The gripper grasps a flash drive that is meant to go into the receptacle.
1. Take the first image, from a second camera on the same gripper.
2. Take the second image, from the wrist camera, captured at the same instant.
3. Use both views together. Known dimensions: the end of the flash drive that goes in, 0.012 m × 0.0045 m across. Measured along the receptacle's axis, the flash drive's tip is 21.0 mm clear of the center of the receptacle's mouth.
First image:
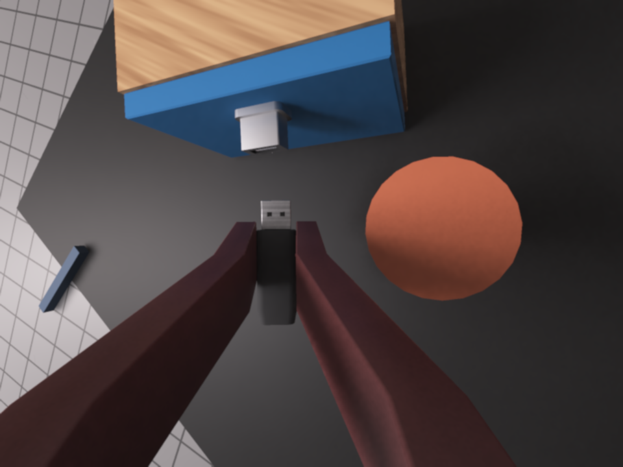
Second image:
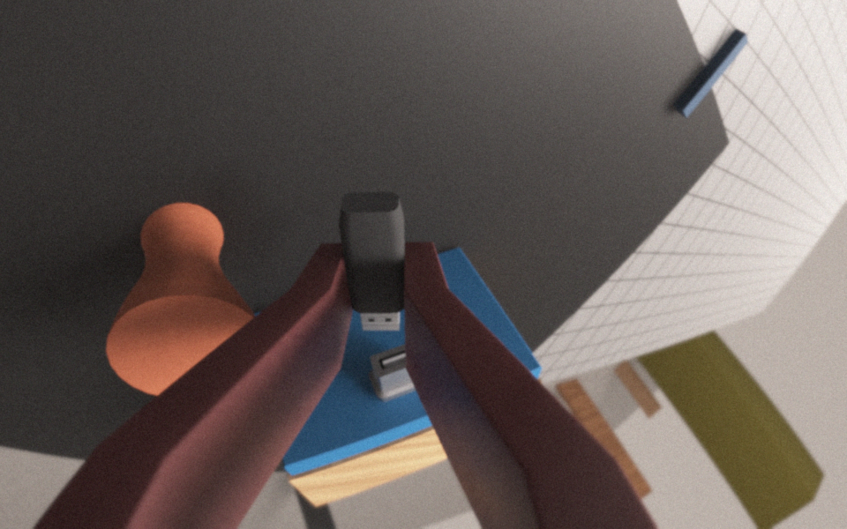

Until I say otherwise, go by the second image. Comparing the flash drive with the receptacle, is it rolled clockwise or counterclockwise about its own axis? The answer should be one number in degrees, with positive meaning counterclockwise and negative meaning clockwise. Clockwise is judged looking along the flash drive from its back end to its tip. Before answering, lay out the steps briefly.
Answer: Across its tip, its midline runs from (362, 325) to (399, 325)
Matched to the receptacle, that would run from (363, 330) to (398, 319)
So it's rolled about 22° clockwise
Final answer: -22
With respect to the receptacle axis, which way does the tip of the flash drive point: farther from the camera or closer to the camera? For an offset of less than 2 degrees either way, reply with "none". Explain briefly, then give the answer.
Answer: Tip at (381, 325)
50 mm back along its center line: (370, 204)
If it were straight, that would be at (363, 205)
The difference has a component of 1.1 px farther from the camera
At about 2.5 px/mm, that's 1.1 / 2.5 = 0.4 mm
Its back end leans asin(0.4 / 50) = 0° that way
Final answer: none
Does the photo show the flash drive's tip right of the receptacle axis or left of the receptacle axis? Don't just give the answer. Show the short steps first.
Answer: Tip at (381, 325), receptacle at (396, 359)
Gap along the axis ≈ 21.0 mm
Pushed straight in, it lands at (386, 358)
Its miss has a component of 9.4 px left
Scale that way ≈ 2.74 px/mm
Offset = 9.4 / 2.74 = 3.4 mm
Final answer: left
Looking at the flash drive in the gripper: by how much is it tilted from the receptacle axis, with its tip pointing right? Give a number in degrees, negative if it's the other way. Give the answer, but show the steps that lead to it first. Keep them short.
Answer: Tip at (381, 325)
50 mm back along its center line: (370, 204)
If it were straight, that would be at (363, 205)
The difference has a component of 7.1 px right
At about 4.05 px/mm, that's 7.1 / 4.05 = 1.8 mm
Its back end leans asin(1.8 / 50) = 2° that way, so its tip points left
Final answer: -2
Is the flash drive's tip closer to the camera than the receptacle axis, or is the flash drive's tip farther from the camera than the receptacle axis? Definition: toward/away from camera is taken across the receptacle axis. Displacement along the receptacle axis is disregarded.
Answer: farther
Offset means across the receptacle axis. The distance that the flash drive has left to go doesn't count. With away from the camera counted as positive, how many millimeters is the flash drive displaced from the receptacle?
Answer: 0.9 mm
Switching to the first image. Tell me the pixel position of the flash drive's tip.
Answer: (276, 200)
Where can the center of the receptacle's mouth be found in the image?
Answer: (265, 150)
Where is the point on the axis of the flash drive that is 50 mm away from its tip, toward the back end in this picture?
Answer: (277, 320)
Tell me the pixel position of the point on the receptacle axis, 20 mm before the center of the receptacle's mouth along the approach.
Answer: (267, 198)
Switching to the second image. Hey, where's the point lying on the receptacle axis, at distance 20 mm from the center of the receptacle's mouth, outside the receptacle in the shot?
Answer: (392, 327)
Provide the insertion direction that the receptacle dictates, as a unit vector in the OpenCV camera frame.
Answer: [0.03, 0.69, 0.72]
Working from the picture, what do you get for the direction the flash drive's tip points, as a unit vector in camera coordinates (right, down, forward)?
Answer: [-0.01, 0.70, 0.71]
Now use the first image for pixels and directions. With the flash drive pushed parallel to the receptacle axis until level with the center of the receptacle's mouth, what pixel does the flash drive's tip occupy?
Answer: (273, 150)
